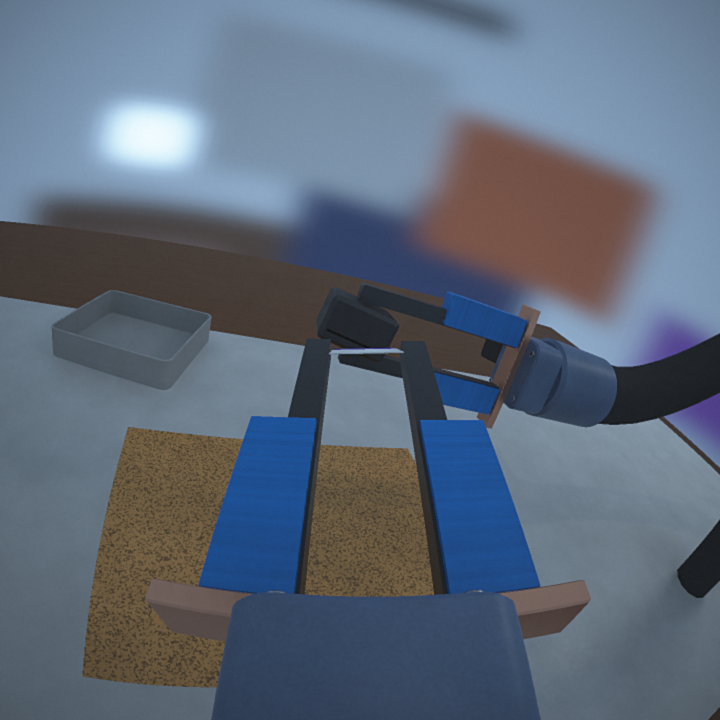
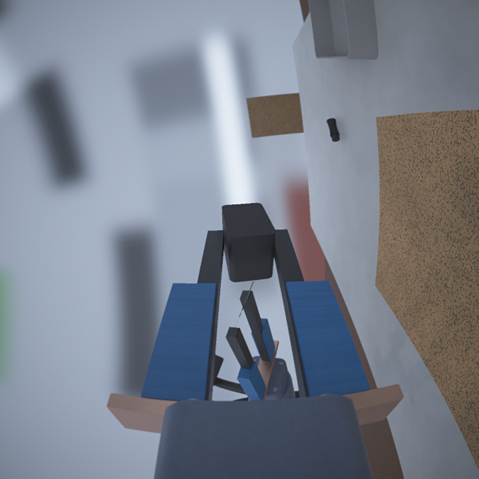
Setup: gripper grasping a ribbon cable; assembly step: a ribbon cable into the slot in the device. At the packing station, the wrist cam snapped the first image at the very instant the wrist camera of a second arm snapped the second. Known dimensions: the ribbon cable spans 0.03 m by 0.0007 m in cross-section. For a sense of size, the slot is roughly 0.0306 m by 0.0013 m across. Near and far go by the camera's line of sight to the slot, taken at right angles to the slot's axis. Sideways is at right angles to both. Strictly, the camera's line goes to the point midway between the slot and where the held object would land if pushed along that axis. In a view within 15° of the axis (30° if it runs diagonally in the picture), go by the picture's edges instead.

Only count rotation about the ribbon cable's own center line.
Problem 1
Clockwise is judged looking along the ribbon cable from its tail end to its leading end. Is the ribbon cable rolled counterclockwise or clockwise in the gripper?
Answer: counterclockwise

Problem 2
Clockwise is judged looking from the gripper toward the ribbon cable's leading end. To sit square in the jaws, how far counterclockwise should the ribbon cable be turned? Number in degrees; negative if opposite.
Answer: -2.4

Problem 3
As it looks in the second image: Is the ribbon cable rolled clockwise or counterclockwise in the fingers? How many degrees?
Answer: 2.4 deg clockwise
